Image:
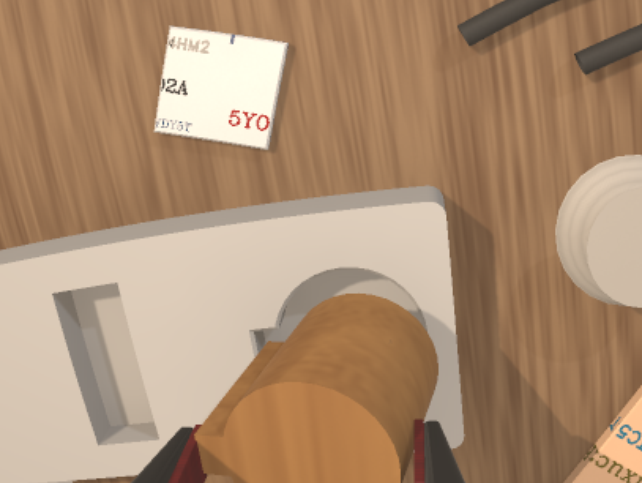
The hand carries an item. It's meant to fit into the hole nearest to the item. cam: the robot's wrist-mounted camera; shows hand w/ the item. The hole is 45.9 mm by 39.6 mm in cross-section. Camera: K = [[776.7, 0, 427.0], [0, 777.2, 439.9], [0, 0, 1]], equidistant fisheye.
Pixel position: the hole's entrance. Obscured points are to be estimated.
(350, 340)
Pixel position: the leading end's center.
(363, 363)
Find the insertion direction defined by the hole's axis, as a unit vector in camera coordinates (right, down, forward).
[-0.02, -0.51, 0.86]
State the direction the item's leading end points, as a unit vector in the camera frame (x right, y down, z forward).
[0.18, -0.53, 0.83]
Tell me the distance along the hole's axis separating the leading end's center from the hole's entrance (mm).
8.7
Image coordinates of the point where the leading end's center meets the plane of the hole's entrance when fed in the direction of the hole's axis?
(365, 349)
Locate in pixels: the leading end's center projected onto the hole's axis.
(348, 354)
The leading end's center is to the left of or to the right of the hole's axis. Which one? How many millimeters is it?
4.4 mm right
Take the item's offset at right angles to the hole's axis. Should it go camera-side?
Yes.
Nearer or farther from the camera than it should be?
farther
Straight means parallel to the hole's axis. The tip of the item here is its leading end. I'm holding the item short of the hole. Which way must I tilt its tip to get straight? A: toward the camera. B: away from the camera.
B
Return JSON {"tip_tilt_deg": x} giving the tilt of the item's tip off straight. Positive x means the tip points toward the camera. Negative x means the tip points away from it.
{"tip_tilt_deg": 4}
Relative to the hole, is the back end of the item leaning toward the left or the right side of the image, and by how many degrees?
Toward the left side, 10 degrees
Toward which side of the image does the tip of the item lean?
Right
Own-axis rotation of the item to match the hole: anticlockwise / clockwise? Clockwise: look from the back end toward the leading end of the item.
anticlockwise
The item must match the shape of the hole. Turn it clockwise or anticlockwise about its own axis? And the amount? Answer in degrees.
4° anticlockwise
